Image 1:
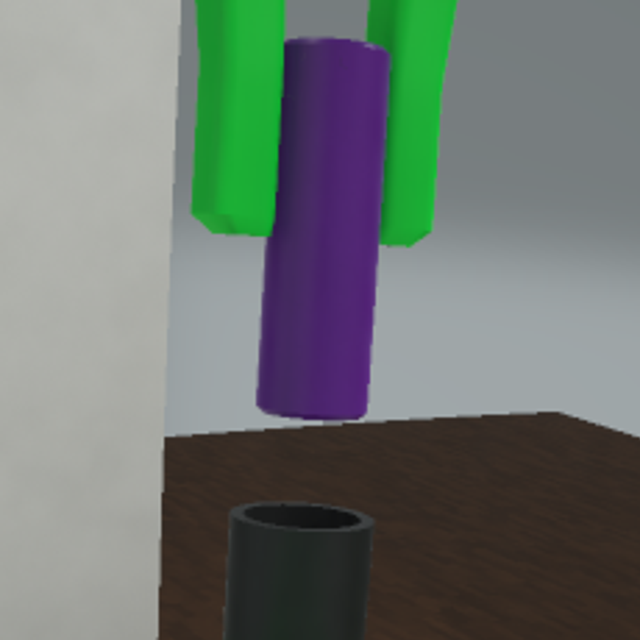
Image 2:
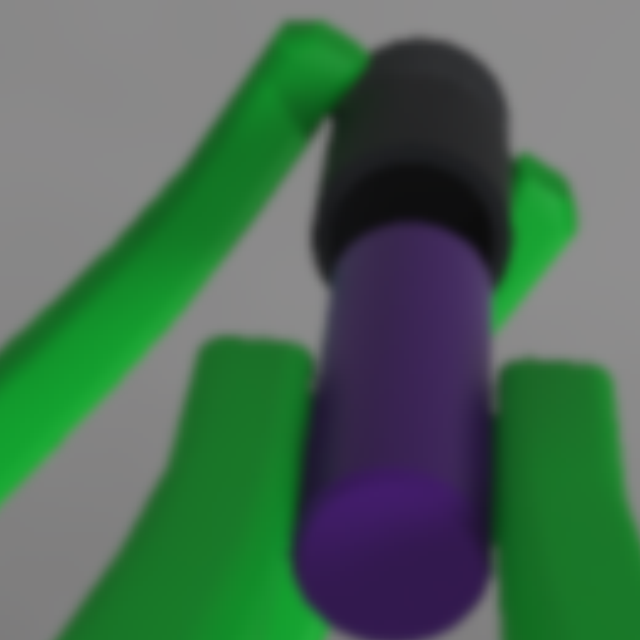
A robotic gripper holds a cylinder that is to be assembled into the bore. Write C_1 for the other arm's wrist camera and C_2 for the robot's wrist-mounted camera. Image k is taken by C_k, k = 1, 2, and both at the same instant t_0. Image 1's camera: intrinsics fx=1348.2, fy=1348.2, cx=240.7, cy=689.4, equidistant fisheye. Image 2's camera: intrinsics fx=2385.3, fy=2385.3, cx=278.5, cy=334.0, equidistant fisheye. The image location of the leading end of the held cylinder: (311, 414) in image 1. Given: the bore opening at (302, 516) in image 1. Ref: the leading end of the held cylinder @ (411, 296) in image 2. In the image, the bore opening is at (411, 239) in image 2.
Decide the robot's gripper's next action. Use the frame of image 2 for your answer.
It's lined up and straight, so guide it straight in.
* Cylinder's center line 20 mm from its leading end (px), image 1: (323, 227)
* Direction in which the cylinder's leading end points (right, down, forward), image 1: [-0.06, 0.94, 0.32]
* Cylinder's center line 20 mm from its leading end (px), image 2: (402, 416)
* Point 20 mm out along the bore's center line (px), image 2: (403, 346)
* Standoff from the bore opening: 11 mm
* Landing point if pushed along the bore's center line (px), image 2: (415, 239)
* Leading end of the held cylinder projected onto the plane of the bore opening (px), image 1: (304, 515)
